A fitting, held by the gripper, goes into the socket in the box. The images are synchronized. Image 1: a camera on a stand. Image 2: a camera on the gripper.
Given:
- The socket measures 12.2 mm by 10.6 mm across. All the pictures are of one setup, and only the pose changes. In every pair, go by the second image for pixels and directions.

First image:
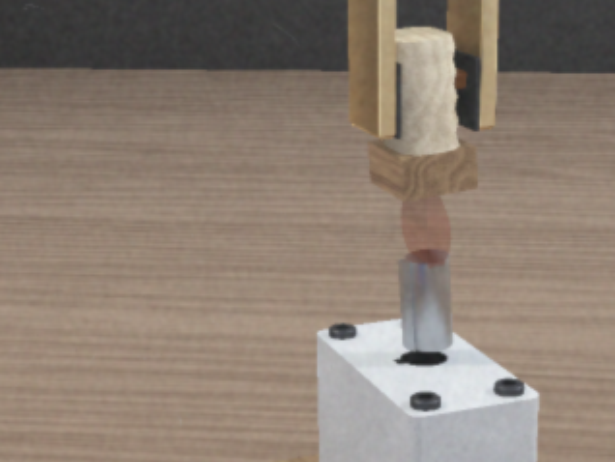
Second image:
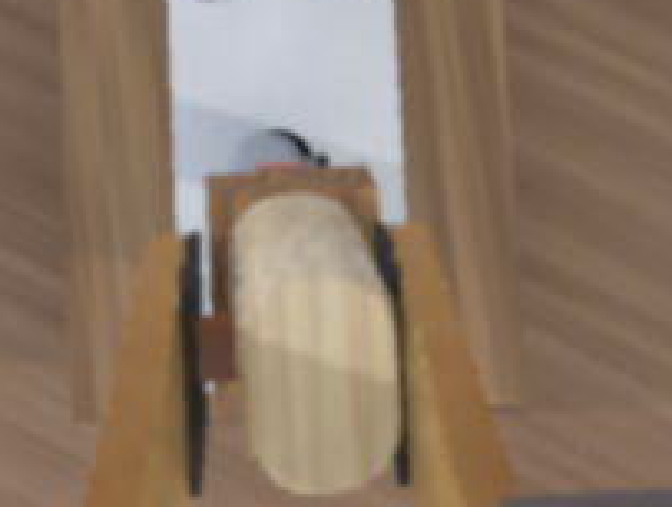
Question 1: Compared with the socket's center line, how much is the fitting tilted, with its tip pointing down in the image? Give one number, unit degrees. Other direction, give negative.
1

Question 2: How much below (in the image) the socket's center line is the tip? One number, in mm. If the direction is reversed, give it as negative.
-1

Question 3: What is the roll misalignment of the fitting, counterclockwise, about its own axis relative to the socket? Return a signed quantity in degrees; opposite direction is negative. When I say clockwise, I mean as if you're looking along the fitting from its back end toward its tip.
0

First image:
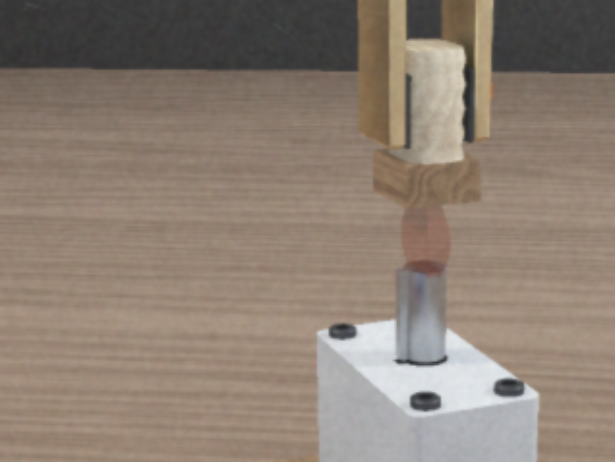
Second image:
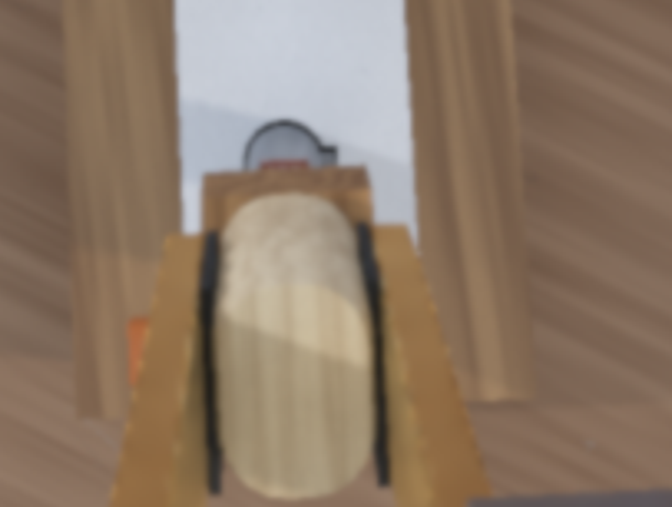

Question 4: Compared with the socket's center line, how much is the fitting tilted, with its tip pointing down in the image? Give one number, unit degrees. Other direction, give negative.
0

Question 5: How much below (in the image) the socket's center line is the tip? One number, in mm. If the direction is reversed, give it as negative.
0

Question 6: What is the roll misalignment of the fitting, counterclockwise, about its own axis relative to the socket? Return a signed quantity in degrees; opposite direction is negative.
0

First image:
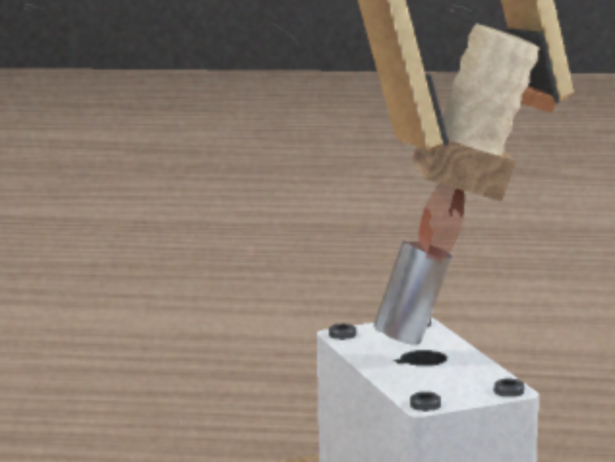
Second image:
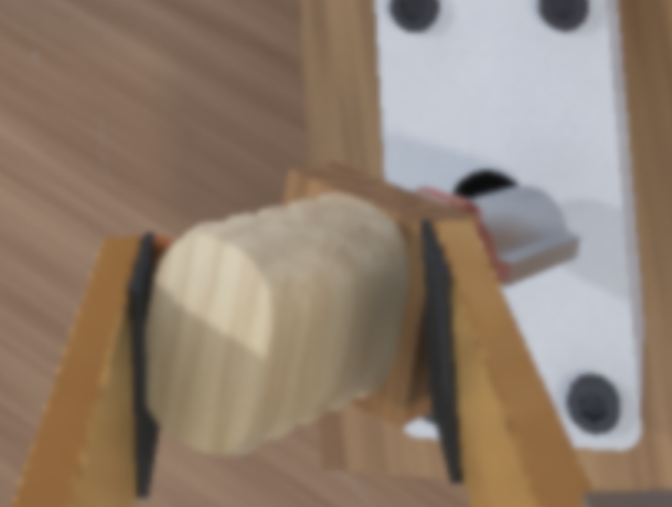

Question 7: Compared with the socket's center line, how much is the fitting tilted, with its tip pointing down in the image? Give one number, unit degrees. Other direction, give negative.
4

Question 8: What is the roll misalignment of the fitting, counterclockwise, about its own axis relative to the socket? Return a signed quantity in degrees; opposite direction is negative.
-14

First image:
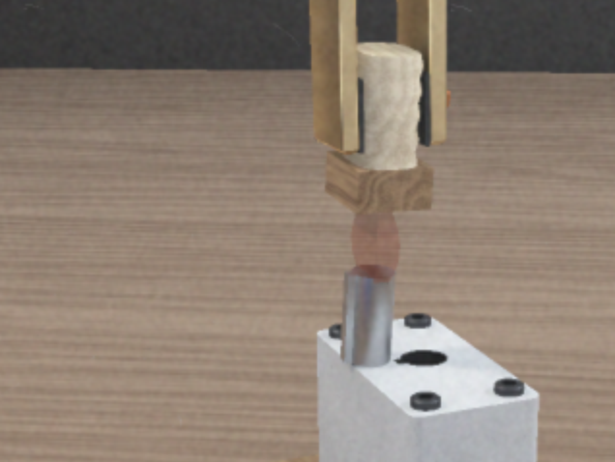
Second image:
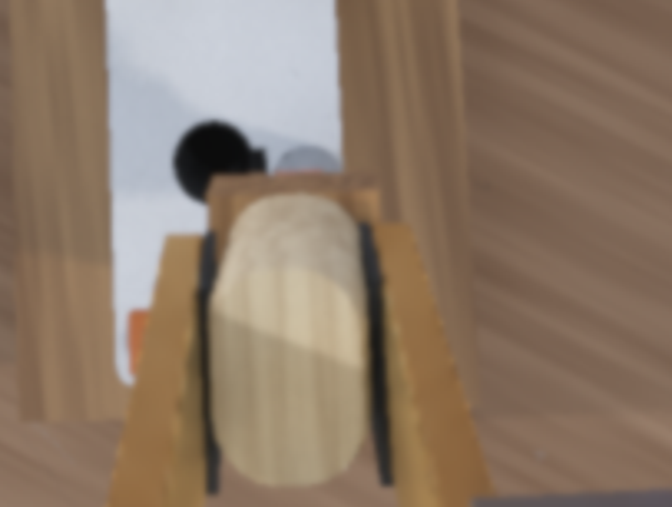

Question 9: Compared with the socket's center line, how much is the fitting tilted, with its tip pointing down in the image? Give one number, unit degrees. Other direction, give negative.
2

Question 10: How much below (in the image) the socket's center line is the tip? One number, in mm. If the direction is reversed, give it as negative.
3

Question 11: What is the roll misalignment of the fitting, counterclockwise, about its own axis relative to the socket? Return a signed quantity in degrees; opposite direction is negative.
0

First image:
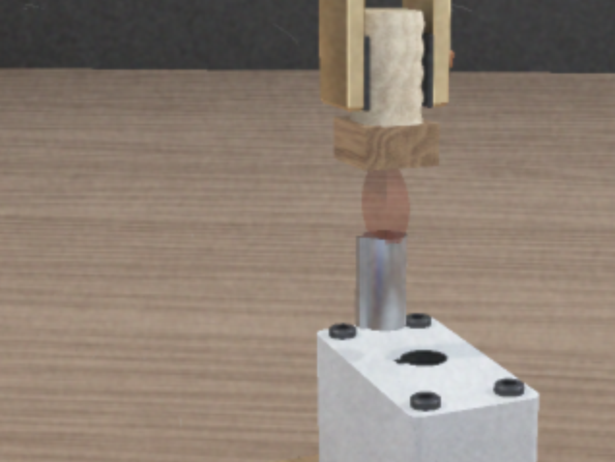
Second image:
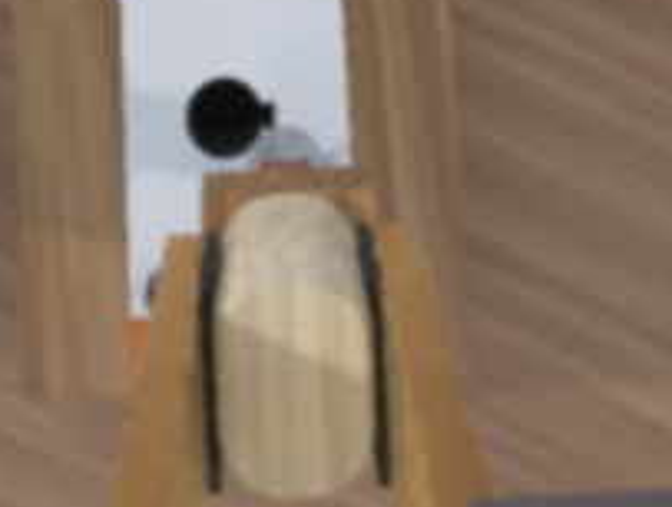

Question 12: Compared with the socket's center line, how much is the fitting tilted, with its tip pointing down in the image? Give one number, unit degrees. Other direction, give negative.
-3

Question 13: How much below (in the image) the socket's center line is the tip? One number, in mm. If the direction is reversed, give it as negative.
5

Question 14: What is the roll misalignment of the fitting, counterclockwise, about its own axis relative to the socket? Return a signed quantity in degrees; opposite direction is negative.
0
